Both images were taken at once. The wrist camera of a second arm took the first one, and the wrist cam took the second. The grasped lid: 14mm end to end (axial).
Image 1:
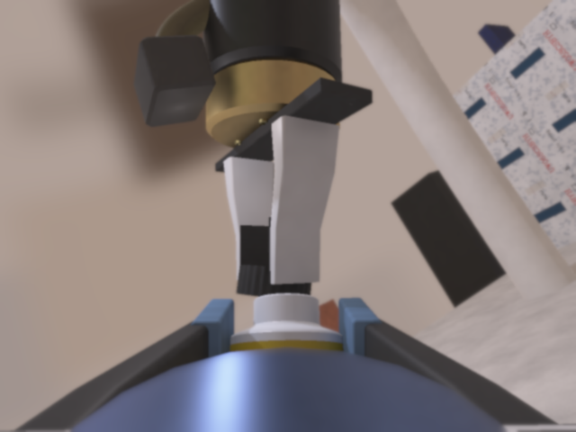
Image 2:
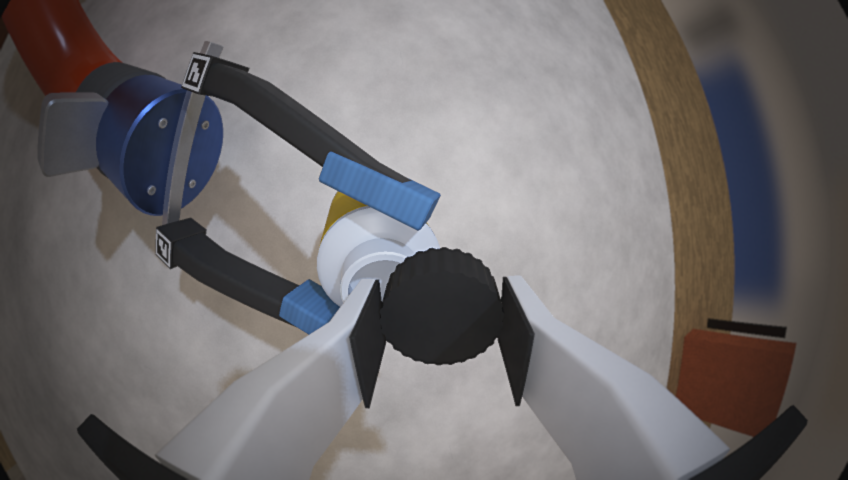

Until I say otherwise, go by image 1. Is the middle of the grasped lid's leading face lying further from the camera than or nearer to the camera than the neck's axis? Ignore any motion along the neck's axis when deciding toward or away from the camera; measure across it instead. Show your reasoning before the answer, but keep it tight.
Image 1: leading end at [273, 297], neck at [286, 300]
Image 2: leading end at [441, 296], neck at [384, 291]
Let g be the gap along the axis, d the offset away from image 1's camera, and s the offset to the right in image 1
s ≈ -6.2 mm
In image 1 it looks 1.3 mm out along the axis: 0.98 g - 0.19 d = 1.3
In image 2 it looks 18.0 mm across the axis (right is positive): 0.88 d - 0.48 s = 18.0
Solving: g = 4.6 mm, d = 17.1 mm
Answer: Further
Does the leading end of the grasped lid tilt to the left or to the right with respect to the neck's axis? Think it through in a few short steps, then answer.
Leading end at [273, 297]
10 mm back along its center line: [275, 277]
If it were straight, that would be at [273, 277]
The difference has a component of 2.3 px to the right
At about 2.02 px/mm, that's 2.3 / 2.02 = 1.1 mm
Its tail end leans asin(1.1 / 10) = 6° that way, so its leading end points to the left
Answer: Left
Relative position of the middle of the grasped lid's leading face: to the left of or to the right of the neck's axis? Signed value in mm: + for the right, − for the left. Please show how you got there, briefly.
Leading end at [273, 297], neck at [286, 300]
Gap along the axis ≈ 4.6 mm
Pushed straight on, it lands at [272, 307]
Its miss has a component of 13.4 px to the left
Scale that way ≈ 2.16 px/mm
Offset = 13.4 / 2.16 = 6.2 mm
Answer: -6.2
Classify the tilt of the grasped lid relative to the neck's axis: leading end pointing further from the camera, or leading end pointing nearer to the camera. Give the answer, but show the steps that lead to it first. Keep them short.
Leading end at [273, 297]
10 mm back along its center line: [275, 277]
If it were straight, that would be at [273, 277]
The difference has a component of 1.1 px nearer to the camera
At about 0.51 px/mm, that's 1.1 / 0.51 = 2.2 mm
Its tail end leans asin(2.2 / 10) = 13° that way, so its leading end points further from the camera
Answer: Further
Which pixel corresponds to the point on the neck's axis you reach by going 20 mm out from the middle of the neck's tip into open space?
[286, 256]
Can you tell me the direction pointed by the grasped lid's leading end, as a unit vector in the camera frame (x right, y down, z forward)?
[-0.11, 0.98, -0.19]
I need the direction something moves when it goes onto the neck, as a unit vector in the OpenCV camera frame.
[0.01, 0.92, -0.40]
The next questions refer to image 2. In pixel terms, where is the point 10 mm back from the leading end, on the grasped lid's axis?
[441, 316]
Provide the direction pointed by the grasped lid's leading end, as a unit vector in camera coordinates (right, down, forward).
[0.04, -0.43, 0.90]
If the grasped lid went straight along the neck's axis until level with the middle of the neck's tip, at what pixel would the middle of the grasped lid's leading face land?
[437, 289]
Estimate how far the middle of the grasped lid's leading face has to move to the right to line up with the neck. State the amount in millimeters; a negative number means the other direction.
-17.3
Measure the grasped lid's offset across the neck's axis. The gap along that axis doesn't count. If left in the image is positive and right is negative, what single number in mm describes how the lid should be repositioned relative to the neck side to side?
+17.3 mm
